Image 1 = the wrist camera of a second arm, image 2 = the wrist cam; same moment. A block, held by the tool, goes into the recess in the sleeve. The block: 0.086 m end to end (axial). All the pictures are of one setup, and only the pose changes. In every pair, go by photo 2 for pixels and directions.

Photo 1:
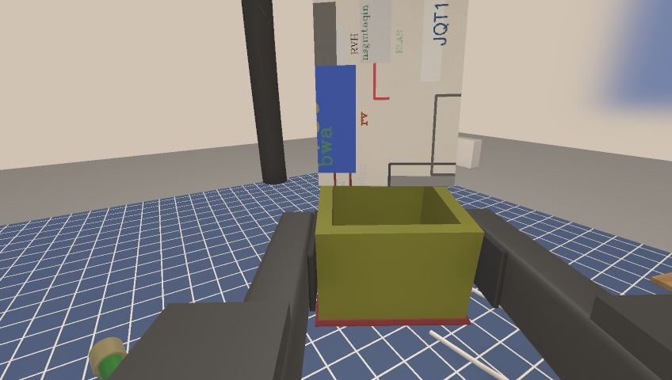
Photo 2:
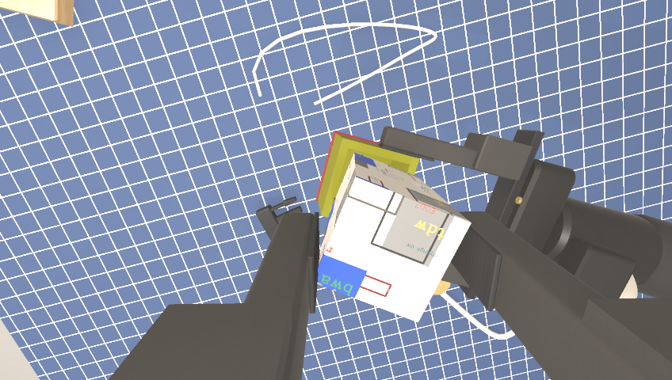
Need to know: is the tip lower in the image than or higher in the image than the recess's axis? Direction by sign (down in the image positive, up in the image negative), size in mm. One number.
+2
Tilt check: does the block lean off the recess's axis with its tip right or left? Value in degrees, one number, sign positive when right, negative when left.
+10
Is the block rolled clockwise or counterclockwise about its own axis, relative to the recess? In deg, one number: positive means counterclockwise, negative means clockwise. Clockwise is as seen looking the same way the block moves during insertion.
-6
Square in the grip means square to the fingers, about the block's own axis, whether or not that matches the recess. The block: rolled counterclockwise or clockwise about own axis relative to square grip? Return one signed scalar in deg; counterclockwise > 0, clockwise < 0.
-22
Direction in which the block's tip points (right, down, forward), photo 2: [0.05, -0.23, 0.97]

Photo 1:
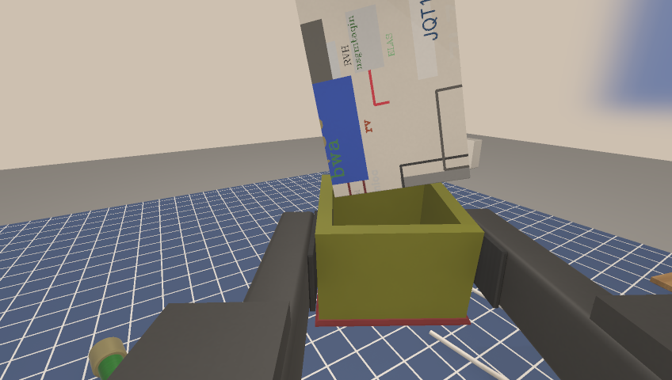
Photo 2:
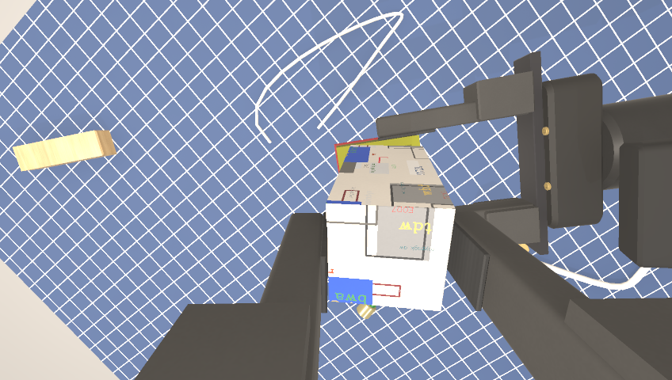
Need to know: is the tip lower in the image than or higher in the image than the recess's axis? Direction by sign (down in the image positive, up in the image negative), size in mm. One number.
-4
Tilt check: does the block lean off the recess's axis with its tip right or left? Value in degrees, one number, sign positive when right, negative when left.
+8
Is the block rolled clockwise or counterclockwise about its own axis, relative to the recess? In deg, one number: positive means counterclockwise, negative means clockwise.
-8
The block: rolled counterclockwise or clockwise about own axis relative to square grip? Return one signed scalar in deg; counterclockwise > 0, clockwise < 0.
+1
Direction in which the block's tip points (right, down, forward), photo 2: [0.14, -0.37, 0.92]

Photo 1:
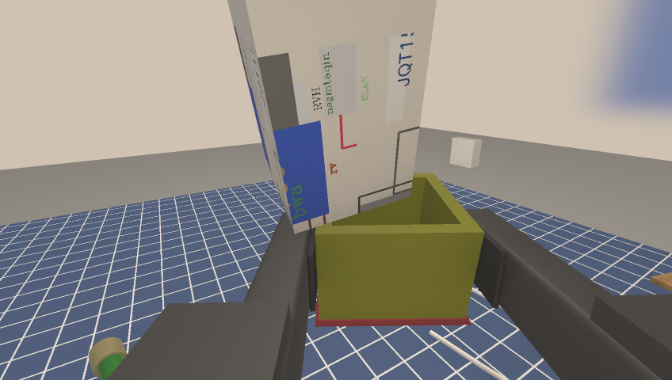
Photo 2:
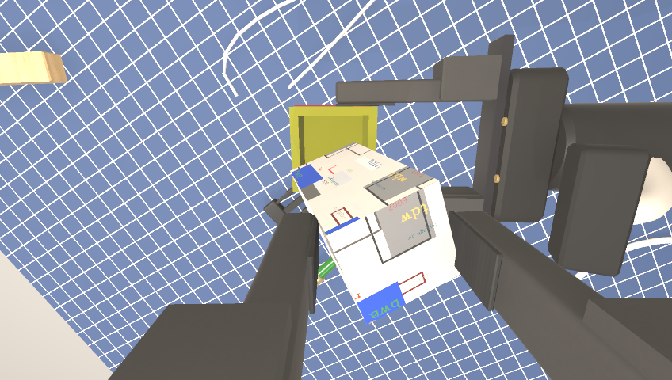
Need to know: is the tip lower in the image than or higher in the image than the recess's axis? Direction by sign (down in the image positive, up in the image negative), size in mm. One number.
+21
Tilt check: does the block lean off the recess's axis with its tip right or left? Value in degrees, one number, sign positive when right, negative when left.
-15
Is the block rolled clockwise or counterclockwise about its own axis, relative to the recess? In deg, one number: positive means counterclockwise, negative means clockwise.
+21
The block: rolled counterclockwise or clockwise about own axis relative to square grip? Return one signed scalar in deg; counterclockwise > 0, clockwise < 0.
+21
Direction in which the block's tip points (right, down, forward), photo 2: [-0.28, -0.30, 0.91]

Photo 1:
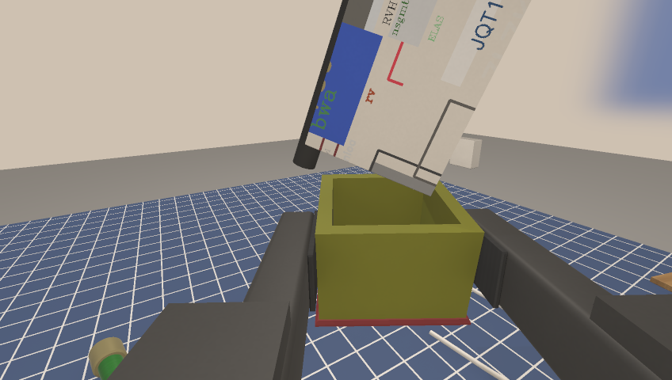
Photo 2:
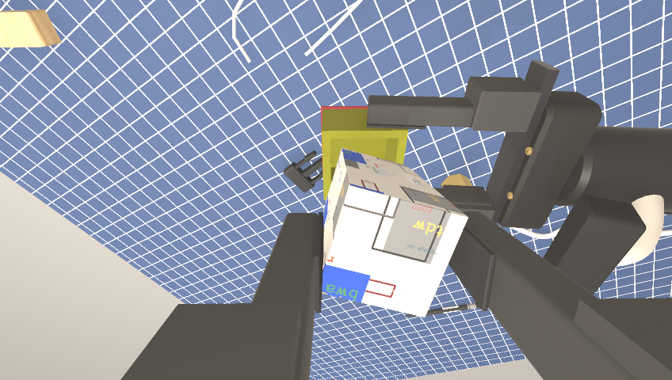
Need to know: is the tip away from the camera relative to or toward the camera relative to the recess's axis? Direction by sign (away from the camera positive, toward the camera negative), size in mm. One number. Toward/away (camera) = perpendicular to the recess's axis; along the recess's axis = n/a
+5
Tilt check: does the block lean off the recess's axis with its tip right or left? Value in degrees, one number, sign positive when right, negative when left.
-4
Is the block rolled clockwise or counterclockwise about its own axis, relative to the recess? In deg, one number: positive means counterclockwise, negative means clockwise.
-16
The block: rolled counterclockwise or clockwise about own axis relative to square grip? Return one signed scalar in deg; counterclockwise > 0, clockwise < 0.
-16
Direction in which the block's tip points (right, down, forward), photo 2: [-0.01, -0.28, 0.96]

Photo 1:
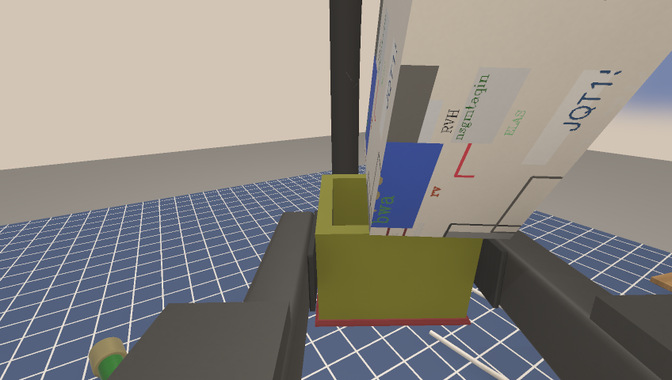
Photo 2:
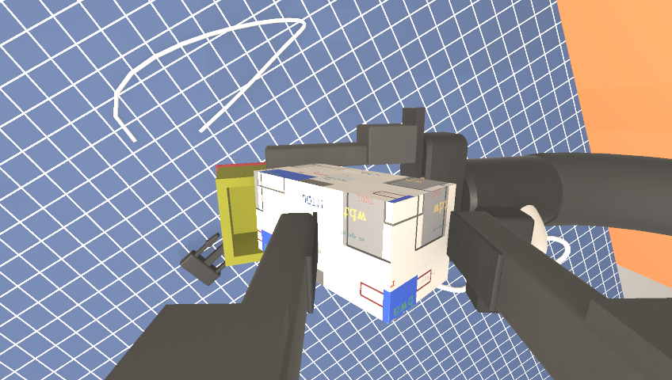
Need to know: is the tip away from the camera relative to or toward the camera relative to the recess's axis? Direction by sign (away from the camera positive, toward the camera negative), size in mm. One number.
-7
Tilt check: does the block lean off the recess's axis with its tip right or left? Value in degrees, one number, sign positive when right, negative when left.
-24
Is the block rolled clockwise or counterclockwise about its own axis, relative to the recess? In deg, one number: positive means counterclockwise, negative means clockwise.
-2
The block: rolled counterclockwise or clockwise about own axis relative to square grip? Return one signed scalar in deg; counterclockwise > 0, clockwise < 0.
0
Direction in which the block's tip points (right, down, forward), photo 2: [-0.69, -0.16, 0.70]
